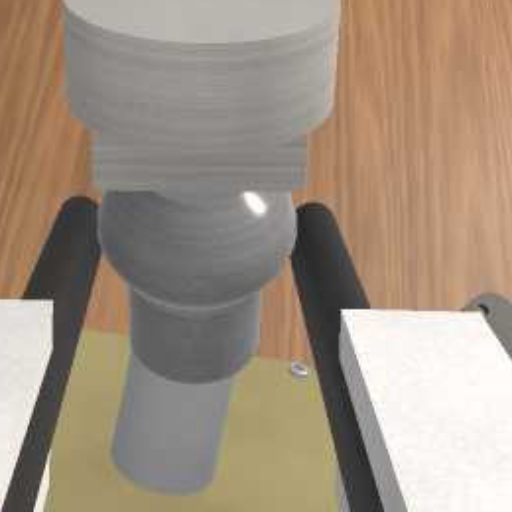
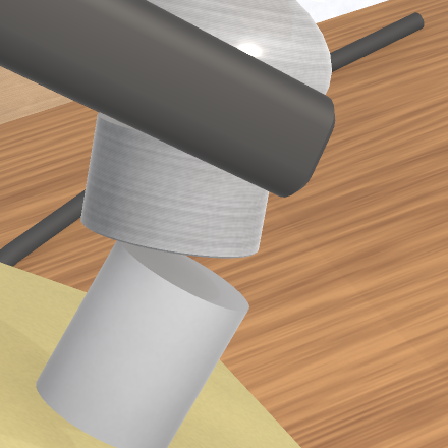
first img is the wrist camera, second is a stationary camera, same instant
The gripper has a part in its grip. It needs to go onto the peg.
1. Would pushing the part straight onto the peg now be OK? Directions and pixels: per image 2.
Not yet. Tilt the part's rear end 19.6° to the right, pivoting on its leading end. Shift the part 4.5 mm to the right and 3.3 mm further from the camera. Then push it straight on.
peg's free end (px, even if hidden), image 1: [187, 340]
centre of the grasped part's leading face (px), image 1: [194, 333]
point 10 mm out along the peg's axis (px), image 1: [197, 293]
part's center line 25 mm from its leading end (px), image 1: [196, 228]
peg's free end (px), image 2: [184, 272]
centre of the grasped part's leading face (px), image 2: [170, 235]
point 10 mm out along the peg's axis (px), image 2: [217, 215]
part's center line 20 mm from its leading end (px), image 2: [192, 102]
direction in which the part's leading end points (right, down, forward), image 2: [-0.20, 0.96, 0.18]
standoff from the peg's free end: 4.4 mm
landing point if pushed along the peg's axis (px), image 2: [155, 261]
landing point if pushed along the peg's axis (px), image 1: [189, 354]
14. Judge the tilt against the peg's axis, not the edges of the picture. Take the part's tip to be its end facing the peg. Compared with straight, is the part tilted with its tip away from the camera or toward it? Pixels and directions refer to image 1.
It's tilted with its tip away from the camera.
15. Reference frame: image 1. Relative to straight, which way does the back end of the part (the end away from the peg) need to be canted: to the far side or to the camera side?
Far side
